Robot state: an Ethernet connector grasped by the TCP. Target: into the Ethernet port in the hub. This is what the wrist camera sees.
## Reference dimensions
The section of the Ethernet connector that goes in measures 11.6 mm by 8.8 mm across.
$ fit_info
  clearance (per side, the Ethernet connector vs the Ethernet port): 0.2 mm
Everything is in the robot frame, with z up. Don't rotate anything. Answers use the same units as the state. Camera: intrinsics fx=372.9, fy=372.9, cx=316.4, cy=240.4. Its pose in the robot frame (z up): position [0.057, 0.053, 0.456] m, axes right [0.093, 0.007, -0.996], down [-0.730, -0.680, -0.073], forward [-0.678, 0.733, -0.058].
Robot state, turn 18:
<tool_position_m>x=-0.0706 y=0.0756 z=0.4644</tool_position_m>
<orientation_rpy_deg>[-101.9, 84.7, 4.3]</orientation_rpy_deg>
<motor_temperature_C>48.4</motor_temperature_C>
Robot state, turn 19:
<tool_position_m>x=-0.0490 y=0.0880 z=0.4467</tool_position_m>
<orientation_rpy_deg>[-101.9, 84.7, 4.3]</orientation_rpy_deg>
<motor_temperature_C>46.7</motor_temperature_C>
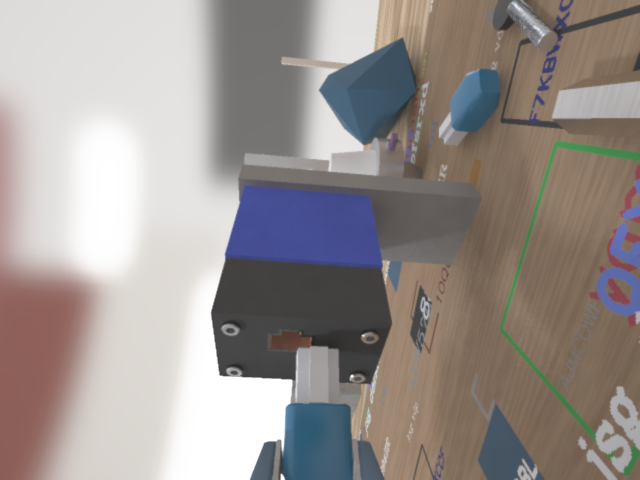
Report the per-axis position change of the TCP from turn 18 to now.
x=0.0216 y=0.0124 z=-0.0177
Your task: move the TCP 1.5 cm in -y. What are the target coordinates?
x=-0.0490 y=0.0730 z=0.4467
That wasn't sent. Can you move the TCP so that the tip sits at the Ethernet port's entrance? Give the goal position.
x=-0.0490 y=0.0899 z=0.4546
